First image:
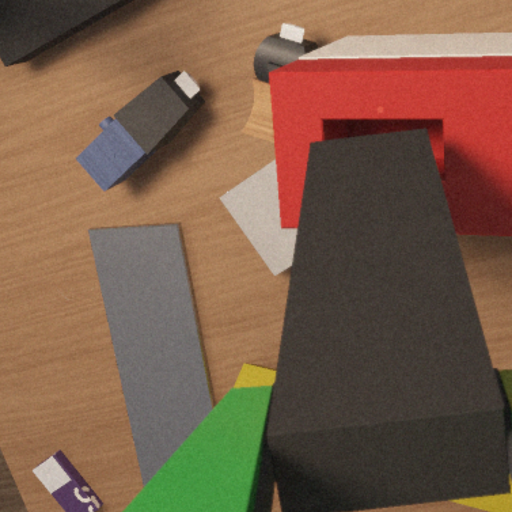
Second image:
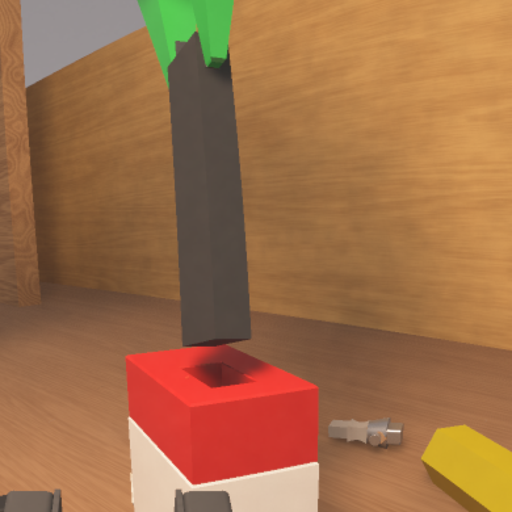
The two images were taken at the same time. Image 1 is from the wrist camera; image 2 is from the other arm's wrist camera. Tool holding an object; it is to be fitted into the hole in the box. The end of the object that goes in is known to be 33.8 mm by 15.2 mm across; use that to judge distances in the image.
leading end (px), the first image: [371, 159]
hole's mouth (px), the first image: [382, 150]
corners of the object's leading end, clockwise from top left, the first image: [310, 141], [426, 128], [431, 176], [317, 190]
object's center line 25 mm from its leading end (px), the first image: [373, 191]
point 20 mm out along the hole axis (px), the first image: [366, 167]
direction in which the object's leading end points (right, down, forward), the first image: [-0.03, -0.31, 0.95]
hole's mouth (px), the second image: [217, 374]
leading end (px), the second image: [215, 343]
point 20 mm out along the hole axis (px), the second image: [215, 325]
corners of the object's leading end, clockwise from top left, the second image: [182, 346], [215, 339], [251, 339], [215, 346]
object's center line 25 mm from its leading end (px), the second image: [212, 281]
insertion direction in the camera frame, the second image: [0.07, 0.98, 0.19]
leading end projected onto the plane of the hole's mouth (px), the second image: [216, 374]
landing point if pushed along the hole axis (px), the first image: [381, 148]
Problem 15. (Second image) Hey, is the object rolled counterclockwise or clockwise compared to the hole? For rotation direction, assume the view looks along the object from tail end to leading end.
counterclockwise
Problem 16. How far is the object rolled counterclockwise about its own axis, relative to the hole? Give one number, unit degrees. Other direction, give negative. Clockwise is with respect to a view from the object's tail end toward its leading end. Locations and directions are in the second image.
3
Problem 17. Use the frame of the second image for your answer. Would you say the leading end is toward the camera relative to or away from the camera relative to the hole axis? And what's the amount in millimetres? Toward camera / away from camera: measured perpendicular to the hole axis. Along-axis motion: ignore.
toward, 0.5 mm
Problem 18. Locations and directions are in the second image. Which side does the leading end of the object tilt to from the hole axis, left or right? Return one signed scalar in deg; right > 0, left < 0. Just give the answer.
0
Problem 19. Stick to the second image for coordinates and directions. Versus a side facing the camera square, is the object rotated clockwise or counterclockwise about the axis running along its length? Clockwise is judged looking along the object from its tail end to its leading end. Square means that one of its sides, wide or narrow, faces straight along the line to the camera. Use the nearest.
counterclockwise
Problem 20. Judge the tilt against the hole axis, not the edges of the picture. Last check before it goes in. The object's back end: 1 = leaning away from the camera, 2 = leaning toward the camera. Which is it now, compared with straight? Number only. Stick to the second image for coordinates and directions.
1
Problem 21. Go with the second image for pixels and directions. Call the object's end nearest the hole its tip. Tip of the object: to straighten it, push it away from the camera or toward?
Away
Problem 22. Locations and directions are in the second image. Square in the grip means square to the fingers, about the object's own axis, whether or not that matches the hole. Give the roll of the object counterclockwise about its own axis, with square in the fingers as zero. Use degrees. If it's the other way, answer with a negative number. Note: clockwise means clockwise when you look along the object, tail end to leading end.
3
